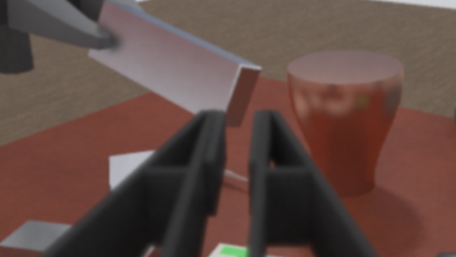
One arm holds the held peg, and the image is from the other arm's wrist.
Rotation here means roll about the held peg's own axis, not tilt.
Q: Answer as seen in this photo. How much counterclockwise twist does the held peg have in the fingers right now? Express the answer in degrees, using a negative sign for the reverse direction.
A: -20
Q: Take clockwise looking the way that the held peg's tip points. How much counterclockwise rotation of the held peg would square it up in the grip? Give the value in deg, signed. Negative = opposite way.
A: -20
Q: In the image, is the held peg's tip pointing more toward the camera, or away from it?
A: toward
